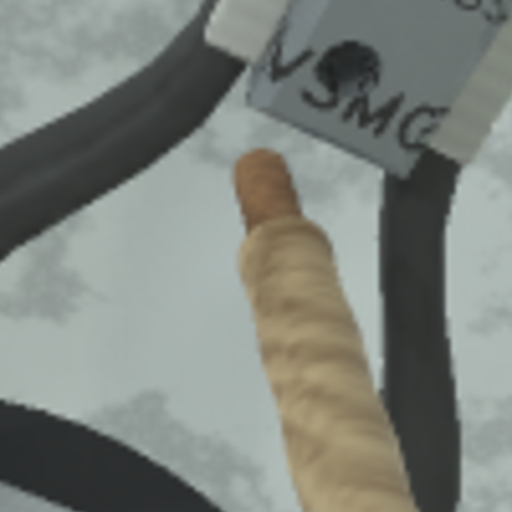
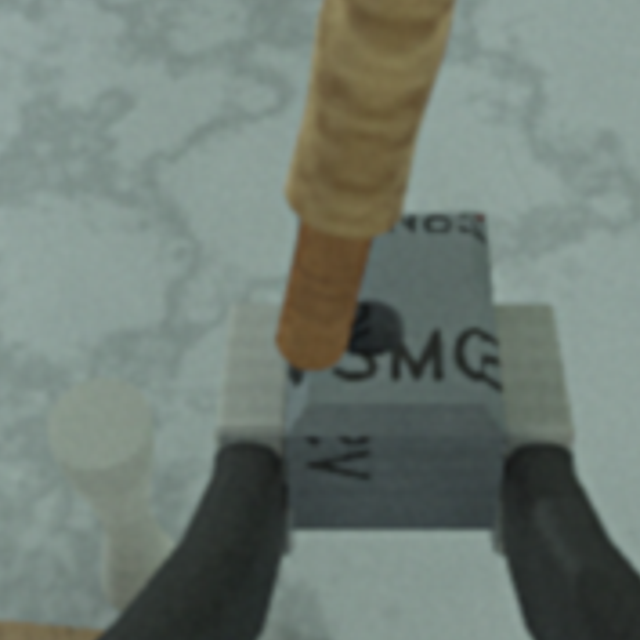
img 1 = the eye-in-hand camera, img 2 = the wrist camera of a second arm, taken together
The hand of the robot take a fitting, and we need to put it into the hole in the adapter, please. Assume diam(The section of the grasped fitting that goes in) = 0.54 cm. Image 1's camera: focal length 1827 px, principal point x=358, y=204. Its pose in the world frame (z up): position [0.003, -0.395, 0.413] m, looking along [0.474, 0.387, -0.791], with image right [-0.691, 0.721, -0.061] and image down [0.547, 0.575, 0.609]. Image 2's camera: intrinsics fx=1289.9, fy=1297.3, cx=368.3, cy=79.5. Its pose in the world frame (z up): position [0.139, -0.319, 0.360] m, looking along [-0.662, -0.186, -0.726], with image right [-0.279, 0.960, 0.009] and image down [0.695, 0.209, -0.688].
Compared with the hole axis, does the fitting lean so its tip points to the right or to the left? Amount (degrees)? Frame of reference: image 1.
Left, 12°
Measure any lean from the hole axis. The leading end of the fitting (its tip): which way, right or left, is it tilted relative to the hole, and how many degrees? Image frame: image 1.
Left, 12°
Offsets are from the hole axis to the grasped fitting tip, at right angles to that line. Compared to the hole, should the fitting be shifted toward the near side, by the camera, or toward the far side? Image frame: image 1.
Toward the near side, 6.7 mm.
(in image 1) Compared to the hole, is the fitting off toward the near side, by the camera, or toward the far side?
Toward the far side, 6.7 mm.
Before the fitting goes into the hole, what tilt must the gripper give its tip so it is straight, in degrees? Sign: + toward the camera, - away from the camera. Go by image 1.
+2°
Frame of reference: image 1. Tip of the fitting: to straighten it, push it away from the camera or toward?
Toward
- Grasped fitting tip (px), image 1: x=259, y=172
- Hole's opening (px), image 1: x=350, y=69
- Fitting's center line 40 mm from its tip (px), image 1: x=338, y=438
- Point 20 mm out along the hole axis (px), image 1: x=344, y=177
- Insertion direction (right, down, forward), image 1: [0.02, -0.54, 0.84]
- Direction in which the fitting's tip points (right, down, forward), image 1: [-0.19, -0.52, 0.83]
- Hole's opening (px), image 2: x=370, y=328
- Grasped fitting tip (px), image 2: x=309, y=345
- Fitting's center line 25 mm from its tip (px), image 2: x=372, y=75
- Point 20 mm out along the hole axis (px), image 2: x=370, y=160
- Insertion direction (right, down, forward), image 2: [0.00, 0.75, 0.66]
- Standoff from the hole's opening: 9.6 mm
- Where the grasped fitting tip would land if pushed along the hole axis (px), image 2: x=313, y=419
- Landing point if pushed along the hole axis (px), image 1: x=266, y=121
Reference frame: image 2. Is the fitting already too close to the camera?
Yes
